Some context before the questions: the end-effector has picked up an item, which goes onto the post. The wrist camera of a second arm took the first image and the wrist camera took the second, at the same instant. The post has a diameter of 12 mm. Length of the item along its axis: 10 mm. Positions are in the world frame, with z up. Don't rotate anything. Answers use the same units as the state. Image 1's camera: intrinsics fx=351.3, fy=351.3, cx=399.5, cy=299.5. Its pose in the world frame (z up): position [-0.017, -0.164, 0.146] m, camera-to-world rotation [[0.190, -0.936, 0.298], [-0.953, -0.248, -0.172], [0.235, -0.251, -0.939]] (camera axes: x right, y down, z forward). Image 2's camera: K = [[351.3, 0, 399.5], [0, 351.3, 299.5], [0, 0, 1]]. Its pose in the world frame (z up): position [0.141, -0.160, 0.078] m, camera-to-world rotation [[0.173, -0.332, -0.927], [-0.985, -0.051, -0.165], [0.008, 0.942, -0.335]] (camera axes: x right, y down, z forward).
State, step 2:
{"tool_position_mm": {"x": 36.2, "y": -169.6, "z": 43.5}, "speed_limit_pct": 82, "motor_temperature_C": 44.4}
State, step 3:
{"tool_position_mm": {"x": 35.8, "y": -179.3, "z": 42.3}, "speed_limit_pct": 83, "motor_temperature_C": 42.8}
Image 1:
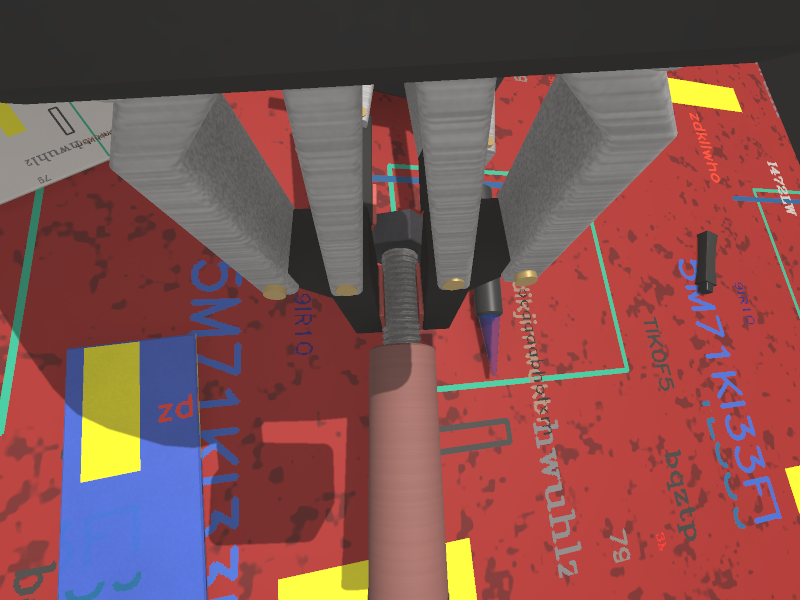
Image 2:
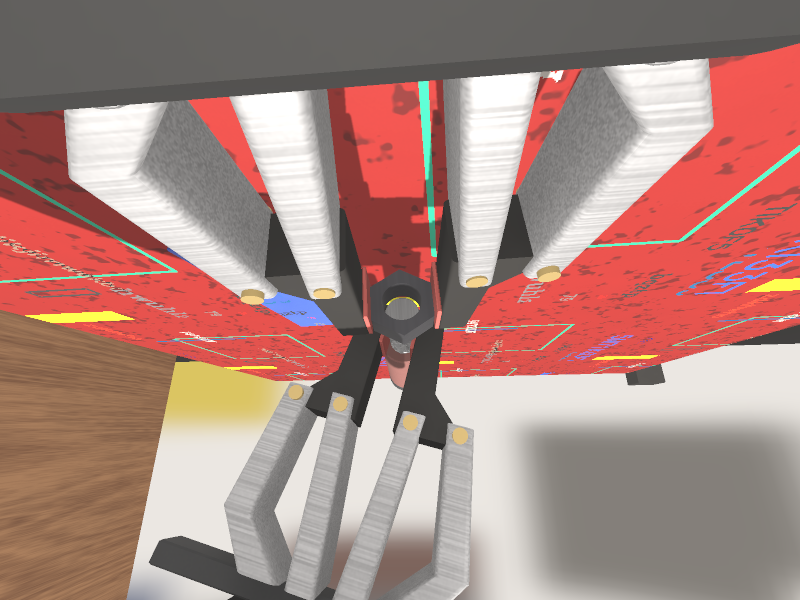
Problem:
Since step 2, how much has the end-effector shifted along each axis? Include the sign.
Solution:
{"x": -0.4, "y": -9.7, "z": -1.2}

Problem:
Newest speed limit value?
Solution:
83%

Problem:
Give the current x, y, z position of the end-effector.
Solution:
{"x": 35.8, "y": -179.3, "z": 42.3}

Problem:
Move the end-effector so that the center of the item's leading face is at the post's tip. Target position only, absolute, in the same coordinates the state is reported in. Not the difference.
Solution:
{"x": 35.6, "y": -179.3, "z": 42.3}
